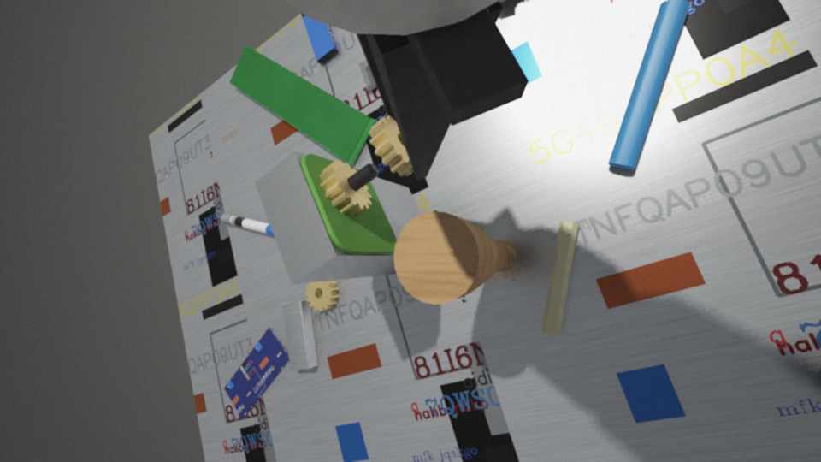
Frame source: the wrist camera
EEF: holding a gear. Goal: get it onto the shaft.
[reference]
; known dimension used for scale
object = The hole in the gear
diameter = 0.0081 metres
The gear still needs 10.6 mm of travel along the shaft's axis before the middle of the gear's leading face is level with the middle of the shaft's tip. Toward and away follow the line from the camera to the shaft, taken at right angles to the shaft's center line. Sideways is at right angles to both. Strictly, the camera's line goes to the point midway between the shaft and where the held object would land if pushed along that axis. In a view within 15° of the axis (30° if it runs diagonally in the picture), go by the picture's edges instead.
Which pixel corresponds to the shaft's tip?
(375, 168)
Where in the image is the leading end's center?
(390, 151)
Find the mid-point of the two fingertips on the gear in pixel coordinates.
(407, 148)
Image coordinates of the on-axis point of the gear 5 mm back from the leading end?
(398, 145)
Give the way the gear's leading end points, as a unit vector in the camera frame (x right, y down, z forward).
[-0.73, 0.45, 0.51]
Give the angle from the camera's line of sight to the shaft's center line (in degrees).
69
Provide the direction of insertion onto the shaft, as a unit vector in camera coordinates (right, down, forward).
[-0.79, 0.48, 0.38]
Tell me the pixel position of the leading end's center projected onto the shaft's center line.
(392, 156)
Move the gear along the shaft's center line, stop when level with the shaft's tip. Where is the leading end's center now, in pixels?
(374, 163)
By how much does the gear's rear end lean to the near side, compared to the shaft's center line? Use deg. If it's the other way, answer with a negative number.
8
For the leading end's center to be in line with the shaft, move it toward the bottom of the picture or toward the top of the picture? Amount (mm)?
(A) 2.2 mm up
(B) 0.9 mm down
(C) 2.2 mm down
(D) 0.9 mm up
C
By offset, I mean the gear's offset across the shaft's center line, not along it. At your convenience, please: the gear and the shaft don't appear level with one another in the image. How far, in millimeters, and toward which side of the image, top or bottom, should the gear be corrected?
Toward the bottom, 2.2 mm
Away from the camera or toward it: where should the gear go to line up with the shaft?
Toward it
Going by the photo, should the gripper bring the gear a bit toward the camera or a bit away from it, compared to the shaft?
A bit toward the camera, 2.9 mm.
